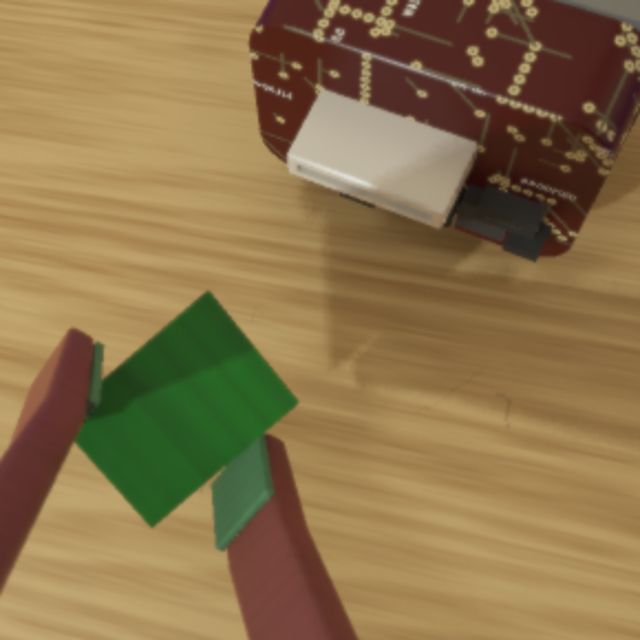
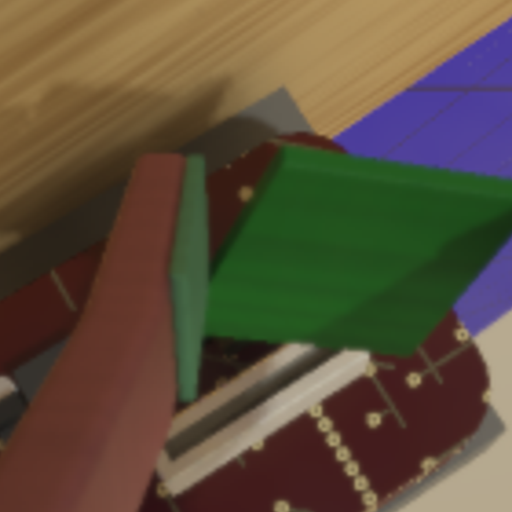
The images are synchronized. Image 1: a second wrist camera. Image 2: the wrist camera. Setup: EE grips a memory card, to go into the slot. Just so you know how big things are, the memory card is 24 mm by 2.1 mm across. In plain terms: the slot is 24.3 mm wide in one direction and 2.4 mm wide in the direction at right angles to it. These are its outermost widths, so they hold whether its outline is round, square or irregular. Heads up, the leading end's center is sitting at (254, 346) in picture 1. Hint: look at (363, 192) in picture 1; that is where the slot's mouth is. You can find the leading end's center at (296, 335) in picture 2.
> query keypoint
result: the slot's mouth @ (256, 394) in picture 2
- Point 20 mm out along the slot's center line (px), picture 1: (311, 293)
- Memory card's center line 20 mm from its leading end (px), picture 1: (160, 427)
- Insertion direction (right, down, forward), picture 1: [0.46, -0.87, 0.19]
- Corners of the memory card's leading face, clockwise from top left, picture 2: (179, 312), (407, 338), (409, 357), (179, 332)
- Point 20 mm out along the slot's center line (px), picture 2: (254, 367)
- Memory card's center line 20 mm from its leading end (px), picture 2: (366, 239)
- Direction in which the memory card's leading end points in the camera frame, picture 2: [-0.35, 0.61, 0.71]
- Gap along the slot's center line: 32.5 mm
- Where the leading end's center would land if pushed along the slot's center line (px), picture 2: (293, 384)
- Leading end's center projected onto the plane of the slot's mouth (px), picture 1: (340, 180)

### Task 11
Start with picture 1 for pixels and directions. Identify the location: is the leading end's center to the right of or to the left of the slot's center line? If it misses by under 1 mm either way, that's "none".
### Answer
Left

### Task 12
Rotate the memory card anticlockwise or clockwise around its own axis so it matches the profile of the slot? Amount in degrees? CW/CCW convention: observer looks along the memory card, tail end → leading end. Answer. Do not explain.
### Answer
Anticlockwise, 33°

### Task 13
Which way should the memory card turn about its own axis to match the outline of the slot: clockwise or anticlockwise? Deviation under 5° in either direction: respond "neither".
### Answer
Anticlockwise

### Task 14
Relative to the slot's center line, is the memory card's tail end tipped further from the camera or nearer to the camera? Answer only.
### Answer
Further

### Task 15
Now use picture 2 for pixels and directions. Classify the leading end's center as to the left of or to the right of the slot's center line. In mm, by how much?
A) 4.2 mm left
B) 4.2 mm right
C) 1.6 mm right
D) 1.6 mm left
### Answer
B
